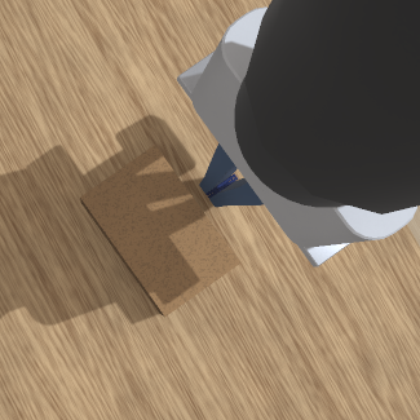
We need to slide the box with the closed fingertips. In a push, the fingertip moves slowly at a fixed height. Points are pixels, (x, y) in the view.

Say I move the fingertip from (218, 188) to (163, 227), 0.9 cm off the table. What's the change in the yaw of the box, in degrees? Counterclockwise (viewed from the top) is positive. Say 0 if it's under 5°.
0
